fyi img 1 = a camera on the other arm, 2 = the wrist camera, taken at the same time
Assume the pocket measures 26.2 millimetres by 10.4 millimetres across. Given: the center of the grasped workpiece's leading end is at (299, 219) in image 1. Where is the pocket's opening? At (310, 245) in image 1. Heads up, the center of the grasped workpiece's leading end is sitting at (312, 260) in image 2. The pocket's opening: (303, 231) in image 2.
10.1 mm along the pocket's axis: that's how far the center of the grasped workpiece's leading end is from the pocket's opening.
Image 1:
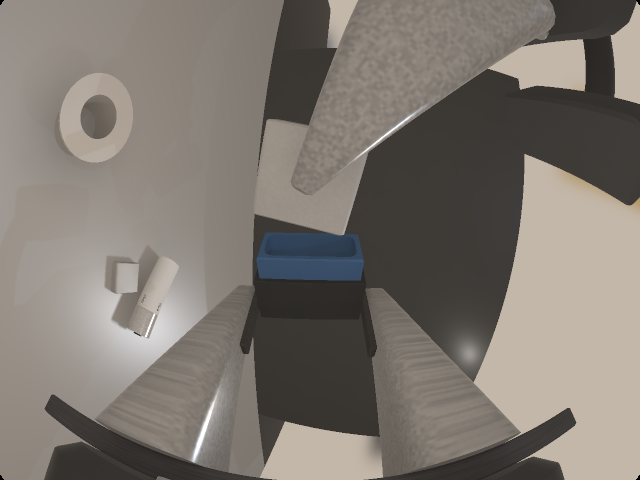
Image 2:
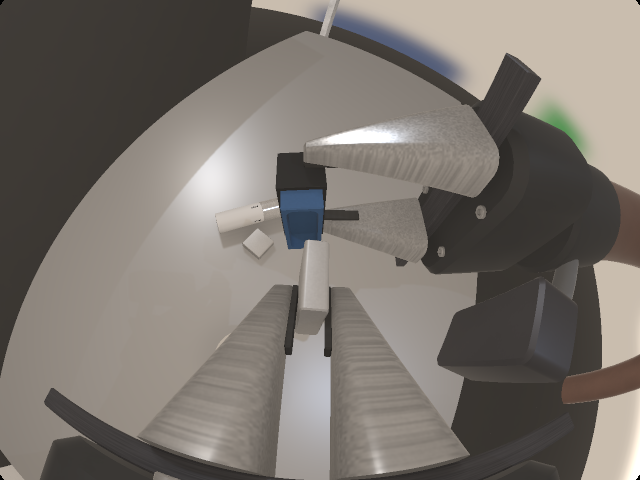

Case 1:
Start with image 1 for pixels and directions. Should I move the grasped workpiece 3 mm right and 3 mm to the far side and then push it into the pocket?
Not yet. Swing the grasped workpiece's tail end 12° left and 5° to the near side, pivoting on its leading end. Roll it 7° counterclockwise, as seen from its tail end. Then make that move, and push it straight in.

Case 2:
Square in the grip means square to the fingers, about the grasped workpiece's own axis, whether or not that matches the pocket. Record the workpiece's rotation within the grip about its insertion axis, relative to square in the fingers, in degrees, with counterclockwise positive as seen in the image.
-7°

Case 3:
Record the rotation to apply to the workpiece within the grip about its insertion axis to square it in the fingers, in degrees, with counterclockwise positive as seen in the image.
+7°
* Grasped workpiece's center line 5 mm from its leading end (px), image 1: (303, 201)
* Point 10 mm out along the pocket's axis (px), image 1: (310, 214)
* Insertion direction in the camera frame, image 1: [-0.02, 0.83, 0.56]
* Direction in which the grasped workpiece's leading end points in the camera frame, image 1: [-0.22, 0.86, 0.46]
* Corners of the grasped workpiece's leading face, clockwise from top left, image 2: (306, 239), (328, 241), (318, 277), (300, 275)
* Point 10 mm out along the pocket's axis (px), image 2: (304, 257)
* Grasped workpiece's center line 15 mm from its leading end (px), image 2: (310, 299)
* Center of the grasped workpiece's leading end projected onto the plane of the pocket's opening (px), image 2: (311, 235)
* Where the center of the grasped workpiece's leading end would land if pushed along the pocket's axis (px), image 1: (300, 250)

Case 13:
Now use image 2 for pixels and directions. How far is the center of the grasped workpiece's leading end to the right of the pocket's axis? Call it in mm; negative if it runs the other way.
+3

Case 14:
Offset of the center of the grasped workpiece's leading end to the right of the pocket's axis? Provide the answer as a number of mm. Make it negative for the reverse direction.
+3

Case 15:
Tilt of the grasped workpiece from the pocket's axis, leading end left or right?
Right

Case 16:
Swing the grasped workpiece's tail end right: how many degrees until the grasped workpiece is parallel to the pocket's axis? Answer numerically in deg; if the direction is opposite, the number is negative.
+6
